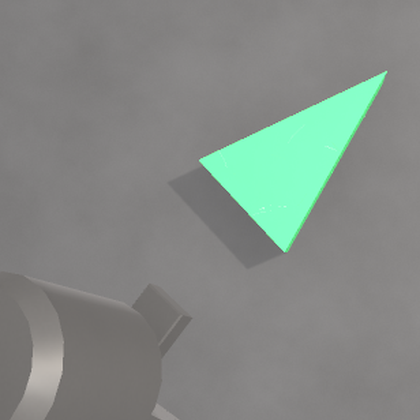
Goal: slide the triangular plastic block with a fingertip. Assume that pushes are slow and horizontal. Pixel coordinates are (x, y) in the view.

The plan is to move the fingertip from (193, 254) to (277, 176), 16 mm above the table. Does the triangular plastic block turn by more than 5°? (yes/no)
no
